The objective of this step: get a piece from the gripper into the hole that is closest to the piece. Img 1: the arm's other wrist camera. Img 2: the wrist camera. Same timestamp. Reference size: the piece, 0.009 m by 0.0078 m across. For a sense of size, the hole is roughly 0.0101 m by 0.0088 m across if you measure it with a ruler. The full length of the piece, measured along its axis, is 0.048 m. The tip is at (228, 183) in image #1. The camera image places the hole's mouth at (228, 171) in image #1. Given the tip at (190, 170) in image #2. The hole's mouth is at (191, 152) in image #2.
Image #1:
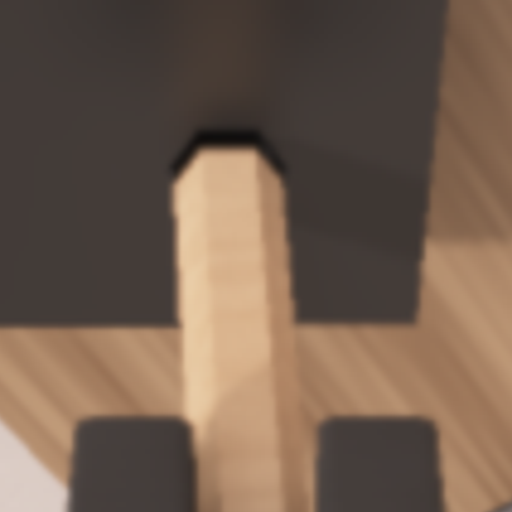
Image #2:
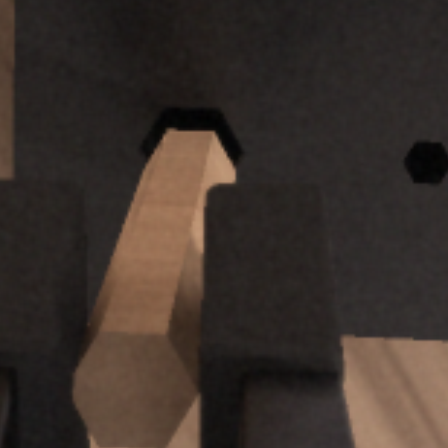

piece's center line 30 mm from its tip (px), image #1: (247, 465)
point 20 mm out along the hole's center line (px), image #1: (232, 327)
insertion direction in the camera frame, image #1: [-0.03, -0.68, 0.74]
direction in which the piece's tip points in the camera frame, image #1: [-0.06, -0.76, 0.65]
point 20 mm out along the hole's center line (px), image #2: (179, 248)
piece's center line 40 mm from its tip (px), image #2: (145, 339)
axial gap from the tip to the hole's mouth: 2.6 mm
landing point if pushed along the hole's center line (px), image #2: (191, 159)
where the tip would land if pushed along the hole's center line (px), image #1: (227, 164)
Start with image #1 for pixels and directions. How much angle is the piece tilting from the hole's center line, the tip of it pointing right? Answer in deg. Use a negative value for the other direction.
-2
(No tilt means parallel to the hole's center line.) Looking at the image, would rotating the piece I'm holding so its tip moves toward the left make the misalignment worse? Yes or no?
Yes
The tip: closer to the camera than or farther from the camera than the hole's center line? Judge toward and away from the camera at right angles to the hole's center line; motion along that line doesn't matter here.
closer
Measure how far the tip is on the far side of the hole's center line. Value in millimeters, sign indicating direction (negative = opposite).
-0.7
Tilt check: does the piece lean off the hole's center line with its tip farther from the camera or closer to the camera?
closer
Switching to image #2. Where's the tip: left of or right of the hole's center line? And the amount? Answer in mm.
right, 0.1 mm
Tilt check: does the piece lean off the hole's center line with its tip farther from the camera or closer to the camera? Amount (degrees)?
farther, 7°
